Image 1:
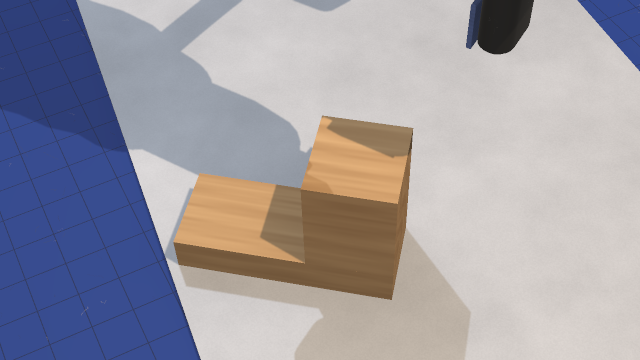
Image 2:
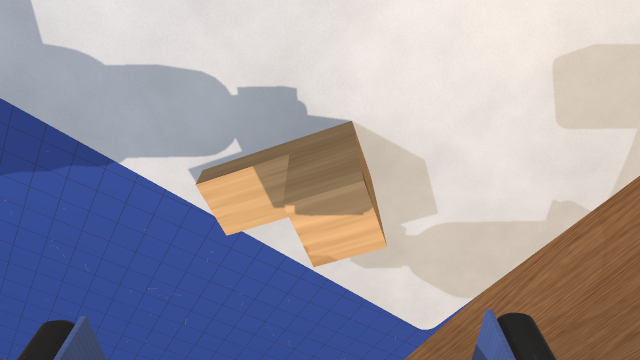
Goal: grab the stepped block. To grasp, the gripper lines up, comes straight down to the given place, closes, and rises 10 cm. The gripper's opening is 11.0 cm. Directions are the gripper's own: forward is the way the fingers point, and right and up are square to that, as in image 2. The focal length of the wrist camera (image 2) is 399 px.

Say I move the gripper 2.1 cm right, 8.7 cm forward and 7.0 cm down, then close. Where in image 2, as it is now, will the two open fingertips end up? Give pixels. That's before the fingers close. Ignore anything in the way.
(244, 288) and (438, 285)

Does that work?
No.

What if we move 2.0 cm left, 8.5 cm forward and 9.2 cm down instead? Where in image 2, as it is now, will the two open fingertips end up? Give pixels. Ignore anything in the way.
(179, 318) and (364, 315)
